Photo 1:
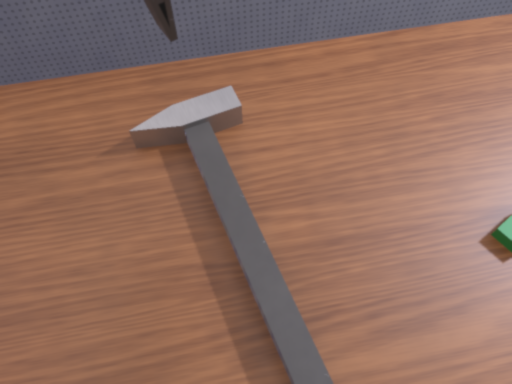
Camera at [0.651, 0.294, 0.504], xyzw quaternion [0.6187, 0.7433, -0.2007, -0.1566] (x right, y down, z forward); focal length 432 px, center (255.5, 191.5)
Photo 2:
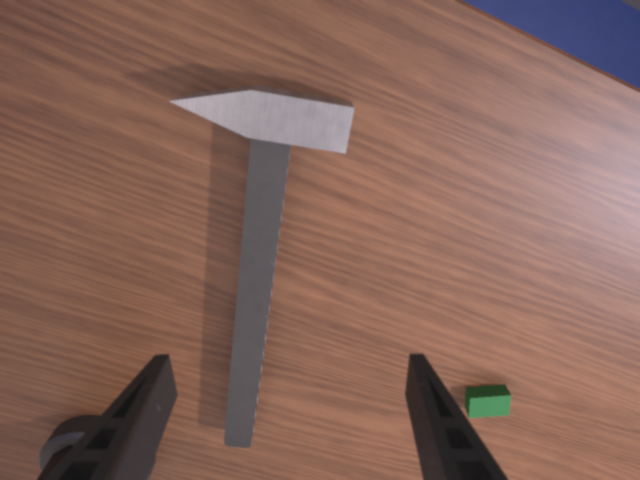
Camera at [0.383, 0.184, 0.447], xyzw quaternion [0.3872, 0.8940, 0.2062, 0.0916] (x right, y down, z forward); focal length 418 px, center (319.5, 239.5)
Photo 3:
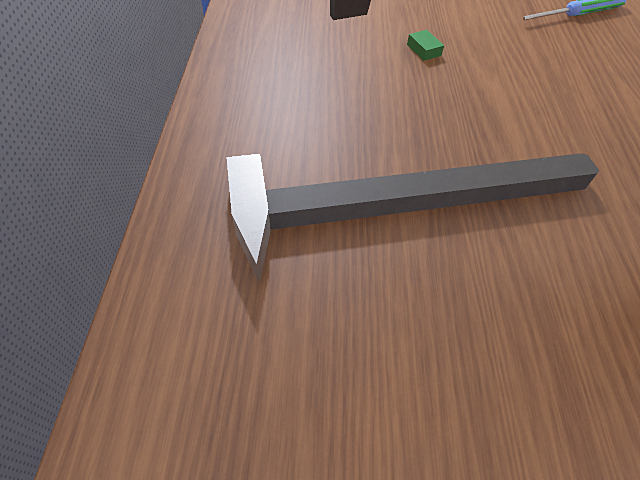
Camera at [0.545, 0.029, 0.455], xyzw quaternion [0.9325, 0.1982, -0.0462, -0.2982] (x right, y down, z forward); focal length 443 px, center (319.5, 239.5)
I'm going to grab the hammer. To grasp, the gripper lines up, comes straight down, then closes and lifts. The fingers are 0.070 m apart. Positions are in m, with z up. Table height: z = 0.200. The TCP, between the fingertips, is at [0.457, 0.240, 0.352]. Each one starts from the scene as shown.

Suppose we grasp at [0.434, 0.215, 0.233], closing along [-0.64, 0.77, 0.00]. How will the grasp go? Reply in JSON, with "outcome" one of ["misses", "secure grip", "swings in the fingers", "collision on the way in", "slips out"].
{"outcome": "misses"}

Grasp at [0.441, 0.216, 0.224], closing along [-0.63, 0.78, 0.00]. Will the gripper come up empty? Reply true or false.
true

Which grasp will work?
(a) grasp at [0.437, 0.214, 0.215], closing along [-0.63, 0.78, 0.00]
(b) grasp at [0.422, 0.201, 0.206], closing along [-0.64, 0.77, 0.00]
(a)
